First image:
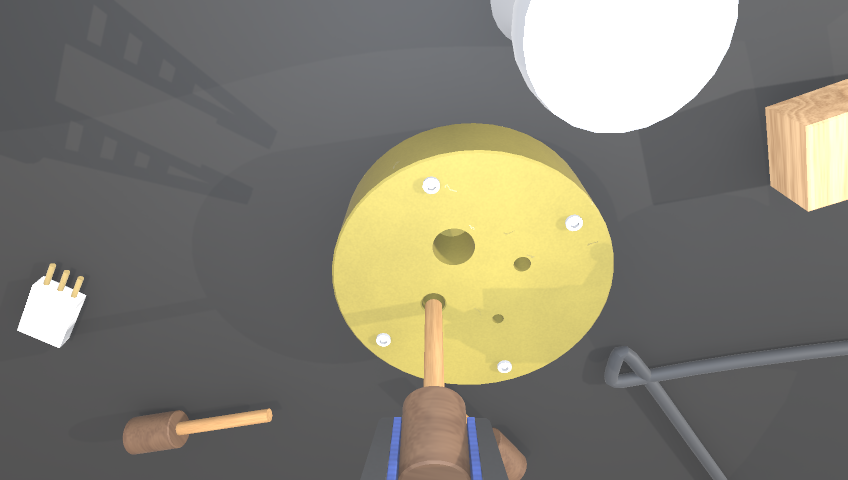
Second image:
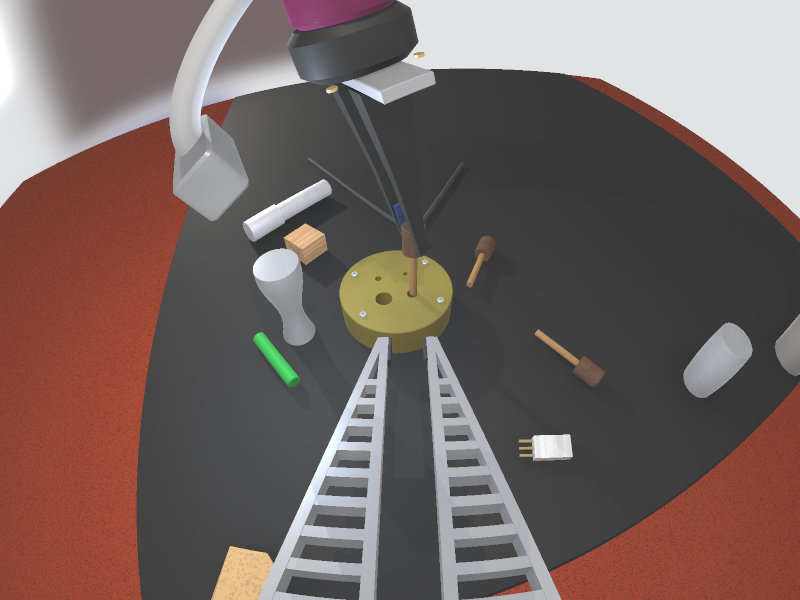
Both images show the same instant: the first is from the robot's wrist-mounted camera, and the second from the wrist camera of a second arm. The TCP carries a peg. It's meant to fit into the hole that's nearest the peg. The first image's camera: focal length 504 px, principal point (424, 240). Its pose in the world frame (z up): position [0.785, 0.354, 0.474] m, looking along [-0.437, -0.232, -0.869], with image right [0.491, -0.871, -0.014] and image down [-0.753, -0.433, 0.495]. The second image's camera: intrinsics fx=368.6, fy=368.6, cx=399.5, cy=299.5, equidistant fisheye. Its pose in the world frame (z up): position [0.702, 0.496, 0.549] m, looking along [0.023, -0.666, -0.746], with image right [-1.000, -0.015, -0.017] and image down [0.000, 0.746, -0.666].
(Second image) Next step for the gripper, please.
It's lined up and straight, so guide it straight in.
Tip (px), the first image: (433, 306)
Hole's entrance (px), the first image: (433, 303)
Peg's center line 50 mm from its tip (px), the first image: (434, 433)
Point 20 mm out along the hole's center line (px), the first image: (433, 345)
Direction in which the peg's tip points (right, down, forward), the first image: [0.01, -0.49, 0.87]
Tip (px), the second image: (413, 292)
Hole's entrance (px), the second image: (412, 293)
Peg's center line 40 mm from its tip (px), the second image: (413, 253)
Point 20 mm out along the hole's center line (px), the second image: (412, 274)
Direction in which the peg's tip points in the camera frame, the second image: [0.02, 0.67, 0.75]
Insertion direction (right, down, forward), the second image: [0.02, 0.67, 0.75]
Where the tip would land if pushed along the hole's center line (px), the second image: (413, 293)
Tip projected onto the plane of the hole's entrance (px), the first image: (433, 305)
